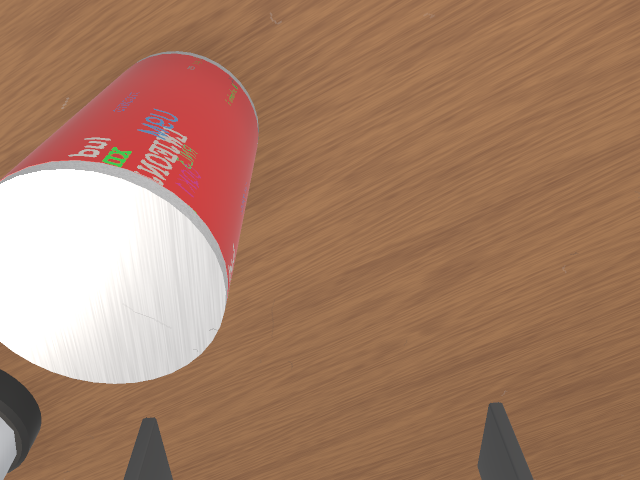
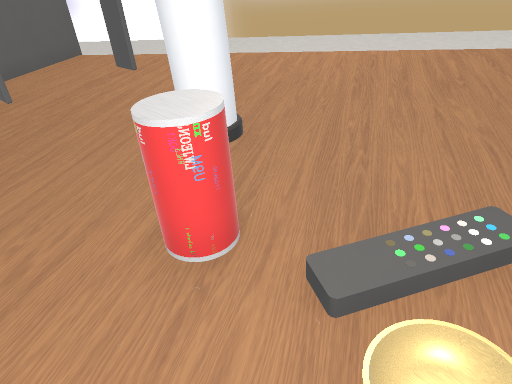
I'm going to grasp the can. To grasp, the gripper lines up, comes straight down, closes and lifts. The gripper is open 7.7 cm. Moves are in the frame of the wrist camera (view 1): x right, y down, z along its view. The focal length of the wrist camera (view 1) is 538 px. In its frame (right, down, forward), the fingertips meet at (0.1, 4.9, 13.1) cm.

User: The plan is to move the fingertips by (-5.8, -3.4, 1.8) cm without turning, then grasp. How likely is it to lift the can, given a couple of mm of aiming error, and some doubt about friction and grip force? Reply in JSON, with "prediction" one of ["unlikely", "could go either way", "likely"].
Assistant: {"prediction": "likely"}

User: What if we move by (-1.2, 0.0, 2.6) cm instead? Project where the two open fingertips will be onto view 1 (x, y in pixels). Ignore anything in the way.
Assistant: (148, 413) and (413, 402)
